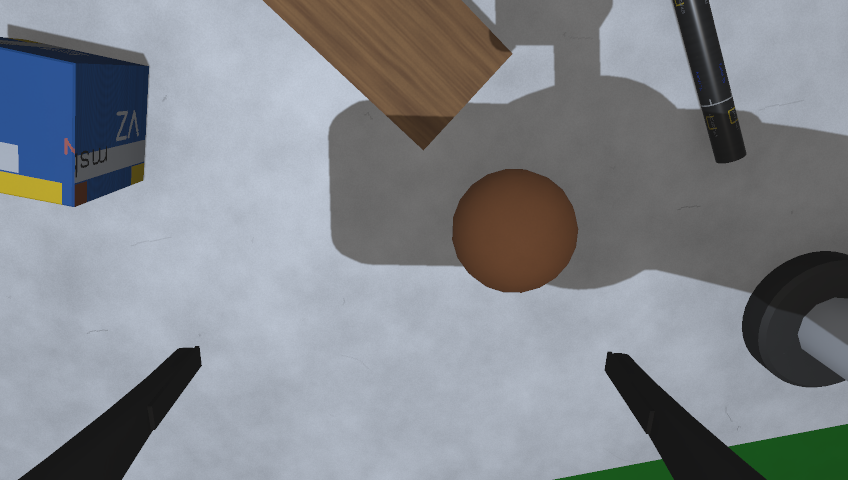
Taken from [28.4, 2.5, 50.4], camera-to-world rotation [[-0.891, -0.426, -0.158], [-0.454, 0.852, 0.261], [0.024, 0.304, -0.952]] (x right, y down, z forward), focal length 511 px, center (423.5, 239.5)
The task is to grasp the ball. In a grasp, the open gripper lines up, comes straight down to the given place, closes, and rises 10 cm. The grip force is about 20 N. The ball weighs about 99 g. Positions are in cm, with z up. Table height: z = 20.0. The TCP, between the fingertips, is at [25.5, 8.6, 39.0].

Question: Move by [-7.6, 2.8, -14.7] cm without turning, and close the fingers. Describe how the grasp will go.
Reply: The fingers miss it, and close on air.
